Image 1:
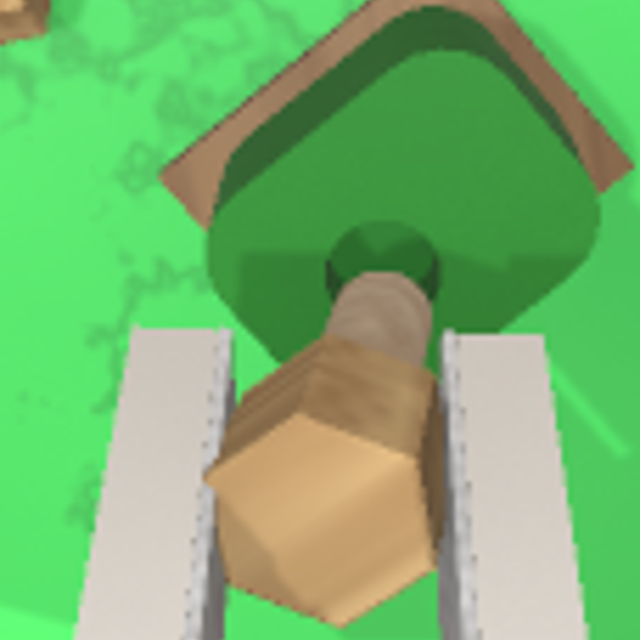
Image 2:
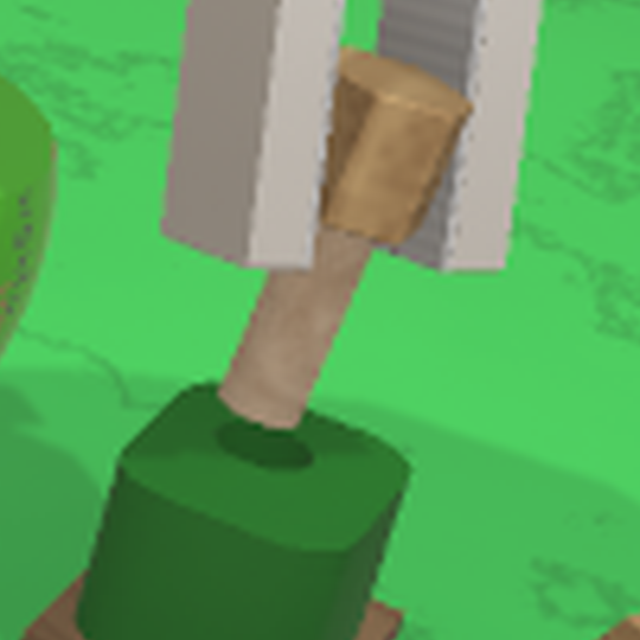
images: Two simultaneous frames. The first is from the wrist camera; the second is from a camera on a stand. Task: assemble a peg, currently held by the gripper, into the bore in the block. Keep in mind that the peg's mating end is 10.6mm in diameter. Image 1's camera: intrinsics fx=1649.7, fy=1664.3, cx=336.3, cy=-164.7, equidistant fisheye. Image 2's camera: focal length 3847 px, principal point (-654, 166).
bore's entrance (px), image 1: (383, 275)
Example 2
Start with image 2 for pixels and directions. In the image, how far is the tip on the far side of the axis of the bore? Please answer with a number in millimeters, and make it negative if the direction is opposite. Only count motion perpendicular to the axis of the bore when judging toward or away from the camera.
2.7
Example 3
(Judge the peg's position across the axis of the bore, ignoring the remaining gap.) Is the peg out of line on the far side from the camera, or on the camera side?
On the far side from the camera, 2.7 mm.
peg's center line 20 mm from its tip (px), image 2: (317, 268)
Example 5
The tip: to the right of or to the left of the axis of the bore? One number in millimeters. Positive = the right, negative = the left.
-2.1
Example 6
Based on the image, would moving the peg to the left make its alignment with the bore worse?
Yes
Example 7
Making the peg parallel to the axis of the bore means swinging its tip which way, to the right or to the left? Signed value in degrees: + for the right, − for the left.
6
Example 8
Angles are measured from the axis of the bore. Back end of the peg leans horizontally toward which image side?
Right
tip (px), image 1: (382, 317)
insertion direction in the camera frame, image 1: [0.01, -0.09, 1.00]
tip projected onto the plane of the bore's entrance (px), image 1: (382, 304)
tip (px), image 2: (258, 407)
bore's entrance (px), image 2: (263, 446)
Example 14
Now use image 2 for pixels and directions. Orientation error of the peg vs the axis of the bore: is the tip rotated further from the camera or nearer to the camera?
nearer
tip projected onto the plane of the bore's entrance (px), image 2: (250, 432)
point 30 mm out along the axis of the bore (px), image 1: (389, 390)
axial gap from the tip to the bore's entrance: 3.7 mm
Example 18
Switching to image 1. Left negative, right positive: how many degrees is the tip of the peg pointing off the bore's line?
7°
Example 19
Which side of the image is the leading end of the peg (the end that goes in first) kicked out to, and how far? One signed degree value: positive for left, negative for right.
-7°
